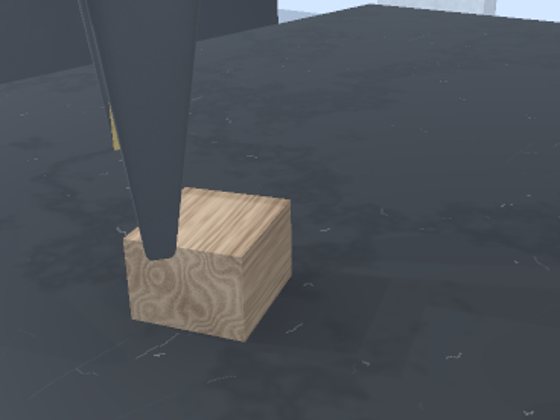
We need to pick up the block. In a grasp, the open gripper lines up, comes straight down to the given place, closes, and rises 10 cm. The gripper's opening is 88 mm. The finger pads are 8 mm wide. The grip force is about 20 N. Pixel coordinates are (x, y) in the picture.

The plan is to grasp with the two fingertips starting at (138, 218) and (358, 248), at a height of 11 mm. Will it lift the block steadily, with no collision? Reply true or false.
false
